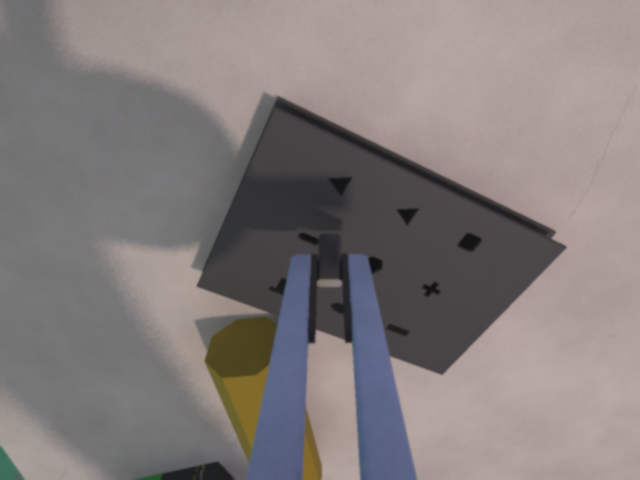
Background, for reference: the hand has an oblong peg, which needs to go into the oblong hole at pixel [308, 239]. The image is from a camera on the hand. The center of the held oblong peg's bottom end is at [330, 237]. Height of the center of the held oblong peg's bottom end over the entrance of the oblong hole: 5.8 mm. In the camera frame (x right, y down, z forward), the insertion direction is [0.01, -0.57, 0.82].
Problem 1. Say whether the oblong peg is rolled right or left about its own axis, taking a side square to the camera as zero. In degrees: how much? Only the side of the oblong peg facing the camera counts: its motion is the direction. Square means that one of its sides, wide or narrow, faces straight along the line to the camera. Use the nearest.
Left, 1 degree

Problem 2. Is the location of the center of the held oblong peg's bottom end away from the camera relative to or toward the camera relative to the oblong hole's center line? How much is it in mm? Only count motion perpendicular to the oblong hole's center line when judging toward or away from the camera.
Toward, 5.3 mm

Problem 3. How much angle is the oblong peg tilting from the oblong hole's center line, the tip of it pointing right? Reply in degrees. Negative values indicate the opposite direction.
0

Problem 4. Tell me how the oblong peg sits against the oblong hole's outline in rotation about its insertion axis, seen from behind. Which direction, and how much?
Counterclockwise, 27 degrees

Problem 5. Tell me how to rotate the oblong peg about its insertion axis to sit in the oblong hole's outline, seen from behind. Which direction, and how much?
Clockwise, 27 degrees
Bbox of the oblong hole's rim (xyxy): [298, 233, 319, 245]
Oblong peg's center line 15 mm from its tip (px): [329, 263]
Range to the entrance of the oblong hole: 16.5 cm
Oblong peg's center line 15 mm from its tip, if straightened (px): [329, 263]
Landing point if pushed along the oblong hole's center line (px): [330, 227]
